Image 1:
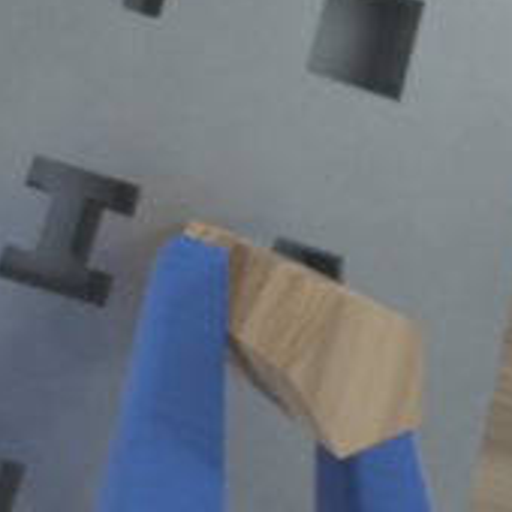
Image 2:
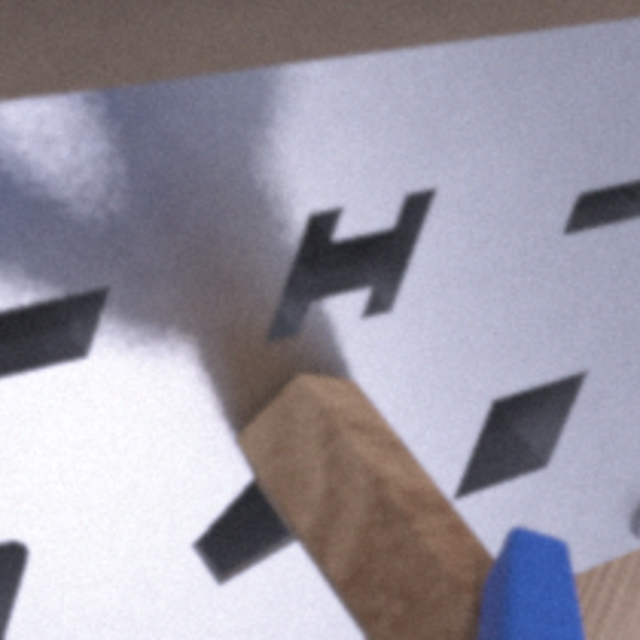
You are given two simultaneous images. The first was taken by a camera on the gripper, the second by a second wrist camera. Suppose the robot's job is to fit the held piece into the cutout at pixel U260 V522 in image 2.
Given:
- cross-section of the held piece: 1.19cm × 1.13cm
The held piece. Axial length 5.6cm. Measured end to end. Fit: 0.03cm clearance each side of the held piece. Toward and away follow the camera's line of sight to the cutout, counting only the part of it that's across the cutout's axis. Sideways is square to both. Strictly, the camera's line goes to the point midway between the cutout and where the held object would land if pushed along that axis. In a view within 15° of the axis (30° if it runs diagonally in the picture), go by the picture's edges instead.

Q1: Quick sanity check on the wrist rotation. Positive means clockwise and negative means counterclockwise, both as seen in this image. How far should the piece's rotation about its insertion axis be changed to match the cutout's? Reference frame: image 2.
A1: -2.8°

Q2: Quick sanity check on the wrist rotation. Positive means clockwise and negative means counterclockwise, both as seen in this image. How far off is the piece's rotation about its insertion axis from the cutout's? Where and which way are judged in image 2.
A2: 2.8°

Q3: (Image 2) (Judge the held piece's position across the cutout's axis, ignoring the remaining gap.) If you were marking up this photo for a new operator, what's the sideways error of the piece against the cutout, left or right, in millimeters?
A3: Right, 7.1 mm

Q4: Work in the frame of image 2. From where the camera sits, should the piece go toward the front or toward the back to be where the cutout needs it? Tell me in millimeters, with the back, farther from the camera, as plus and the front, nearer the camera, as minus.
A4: +9.3 mm

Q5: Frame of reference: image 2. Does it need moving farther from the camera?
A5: Yes.

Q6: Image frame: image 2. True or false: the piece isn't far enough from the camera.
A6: True
